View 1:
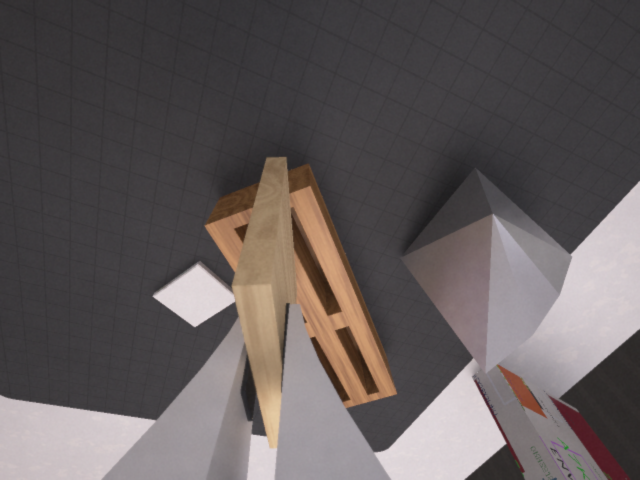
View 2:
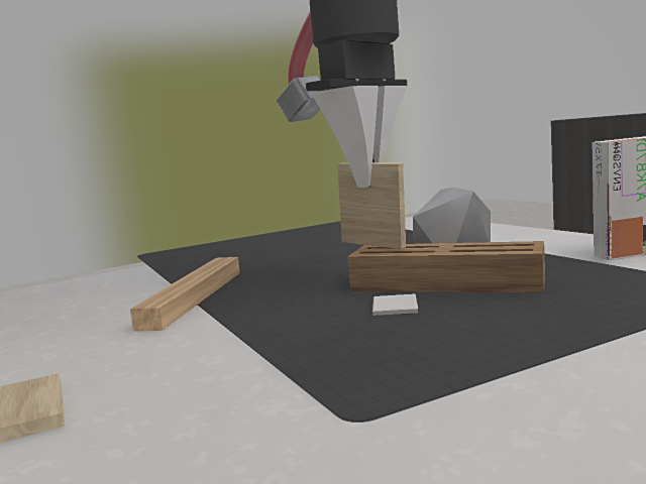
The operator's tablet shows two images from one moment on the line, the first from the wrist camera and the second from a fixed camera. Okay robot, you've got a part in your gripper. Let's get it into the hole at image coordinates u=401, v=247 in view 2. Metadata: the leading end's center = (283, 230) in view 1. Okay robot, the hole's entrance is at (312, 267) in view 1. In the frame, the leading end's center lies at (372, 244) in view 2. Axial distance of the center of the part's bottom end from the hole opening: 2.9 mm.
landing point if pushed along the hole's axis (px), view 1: (284, 226)
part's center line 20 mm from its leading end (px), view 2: (371, 220)
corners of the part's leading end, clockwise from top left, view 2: (341, 242), (346, 241), (406, 247), (401, 249)
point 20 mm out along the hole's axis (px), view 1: (314, 299)
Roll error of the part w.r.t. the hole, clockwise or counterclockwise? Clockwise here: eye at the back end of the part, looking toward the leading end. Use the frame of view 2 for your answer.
clockwise
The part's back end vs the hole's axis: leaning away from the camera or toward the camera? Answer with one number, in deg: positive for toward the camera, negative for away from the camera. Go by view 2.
+2
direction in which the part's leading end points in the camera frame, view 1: [-0.06, -0.56, 0.83]
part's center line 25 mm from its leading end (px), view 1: (280, 271)
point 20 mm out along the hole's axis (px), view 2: (400, 222)
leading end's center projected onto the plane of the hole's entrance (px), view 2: (373, 248)
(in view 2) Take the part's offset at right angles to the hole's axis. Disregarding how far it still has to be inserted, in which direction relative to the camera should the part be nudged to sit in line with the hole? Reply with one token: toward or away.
toward
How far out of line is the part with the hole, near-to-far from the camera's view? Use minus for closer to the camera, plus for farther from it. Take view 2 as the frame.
+3 mm
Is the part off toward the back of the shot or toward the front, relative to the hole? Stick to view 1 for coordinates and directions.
Toward the front
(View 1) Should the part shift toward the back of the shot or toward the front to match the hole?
Toward the back
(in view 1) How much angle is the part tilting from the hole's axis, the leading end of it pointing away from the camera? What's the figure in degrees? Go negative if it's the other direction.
-2
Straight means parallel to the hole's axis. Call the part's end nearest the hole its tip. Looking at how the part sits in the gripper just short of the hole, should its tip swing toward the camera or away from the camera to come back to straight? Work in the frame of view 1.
Its tip should swing 2° away from the camera.
